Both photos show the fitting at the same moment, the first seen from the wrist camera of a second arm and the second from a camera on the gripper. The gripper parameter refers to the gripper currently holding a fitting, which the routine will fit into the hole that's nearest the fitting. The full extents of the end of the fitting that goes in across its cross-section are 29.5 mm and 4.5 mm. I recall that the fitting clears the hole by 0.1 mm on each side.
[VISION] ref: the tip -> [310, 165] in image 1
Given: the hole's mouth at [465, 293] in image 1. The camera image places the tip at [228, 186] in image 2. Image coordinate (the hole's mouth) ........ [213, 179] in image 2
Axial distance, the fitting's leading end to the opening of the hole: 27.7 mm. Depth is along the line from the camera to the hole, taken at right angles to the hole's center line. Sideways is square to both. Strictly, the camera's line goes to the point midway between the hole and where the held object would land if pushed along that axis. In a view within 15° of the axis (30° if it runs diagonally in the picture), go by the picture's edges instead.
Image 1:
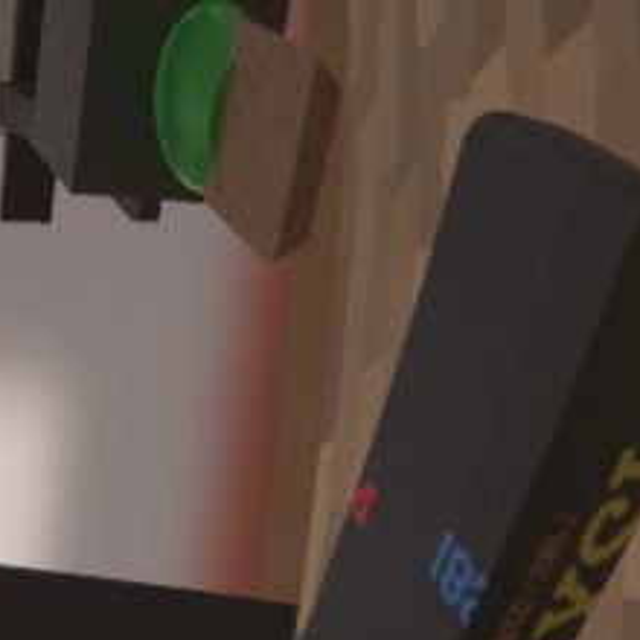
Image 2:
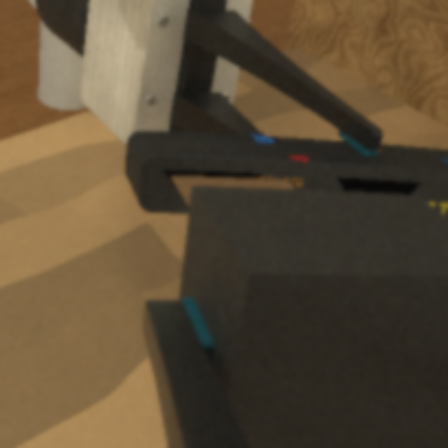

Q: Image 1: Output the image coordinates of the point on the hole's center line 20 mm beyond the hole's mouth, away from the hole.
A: [381, 224]

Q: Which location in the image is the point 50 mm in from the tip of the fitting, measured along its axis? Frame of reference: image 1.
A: [181, 78]

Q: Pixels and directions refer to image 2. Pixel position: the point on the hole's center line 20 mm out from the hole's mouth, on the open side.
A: [232, 204]

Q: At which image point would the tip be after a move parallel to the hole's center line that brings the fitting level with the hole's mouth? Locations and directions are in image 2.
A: [201, 153]

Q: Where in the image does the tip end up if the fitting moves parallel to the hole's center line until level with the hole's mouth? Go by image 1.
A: [421, 248]

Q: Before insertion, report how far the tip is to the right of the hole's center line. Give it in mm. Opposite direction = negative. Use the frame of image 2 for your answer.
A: -4.3

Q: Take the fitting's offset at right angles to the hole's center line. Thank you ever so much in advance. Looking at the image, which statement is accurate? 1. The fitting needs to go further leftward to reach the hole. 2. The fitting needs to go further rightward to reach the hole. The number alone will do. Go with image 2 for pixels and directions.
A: 2

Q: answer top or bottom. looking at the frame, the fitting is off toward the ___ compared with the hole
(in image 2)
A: top

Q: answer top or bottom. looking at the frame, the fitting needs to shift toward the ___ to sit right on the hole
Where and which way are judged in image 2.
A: bottom
